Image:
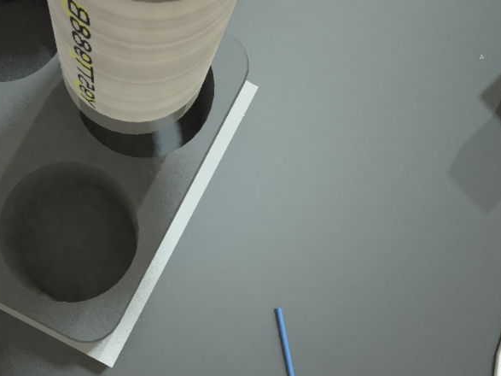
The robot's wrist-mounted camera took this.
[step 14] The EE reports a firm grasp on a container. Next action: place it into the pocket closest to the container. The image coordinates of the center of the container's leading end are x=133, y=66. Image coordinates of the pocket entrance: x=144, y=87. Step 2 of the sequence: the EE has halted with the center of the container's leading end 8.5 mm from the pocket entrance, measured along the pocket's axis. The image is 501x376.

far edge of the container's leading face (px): x=137, y=3
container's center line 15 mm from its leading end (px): x=136, y=30
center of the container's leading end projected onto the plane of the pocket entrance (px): x=132, y=83
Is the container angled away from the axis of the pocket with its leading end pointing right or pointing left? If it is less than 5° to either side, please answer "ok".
ok
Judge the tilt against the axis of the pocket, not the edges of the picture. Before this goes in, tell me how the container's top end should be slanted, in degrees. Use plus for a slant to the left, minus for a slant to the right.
+2°
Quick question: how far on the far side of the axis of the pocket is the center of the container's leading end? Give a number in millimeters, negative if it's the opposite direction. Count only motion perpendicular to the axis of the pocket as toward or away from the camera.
1.1
